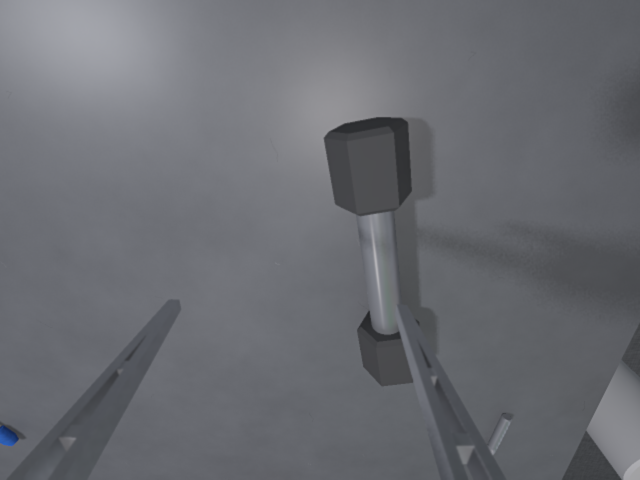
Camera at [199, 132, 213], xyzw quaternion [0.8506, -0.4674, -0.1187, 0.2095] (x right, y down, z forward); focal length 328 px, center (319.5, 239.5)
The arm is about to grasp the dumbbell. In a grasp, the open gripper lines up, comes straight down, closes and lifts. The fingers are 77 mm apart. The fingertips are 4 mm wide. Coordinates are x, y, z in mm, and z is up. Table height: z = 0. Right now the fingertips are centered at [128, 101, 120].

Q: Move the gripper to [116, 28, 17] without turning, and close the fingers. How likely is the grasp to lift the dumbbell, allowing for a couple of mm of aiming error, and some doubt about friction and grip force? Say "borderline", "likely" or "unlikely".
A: likely

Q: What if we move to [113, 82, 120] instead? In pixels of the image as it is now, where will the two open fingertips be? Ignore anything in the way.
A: [212, 351] and [409, 355]

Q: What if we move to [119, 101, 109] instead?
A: [182, 301] and [374, 306]

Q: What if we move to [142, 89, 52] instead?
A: [260, 215] and [403, 219]

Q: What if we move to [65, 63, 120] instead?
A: [207, 430] and [374, 434]
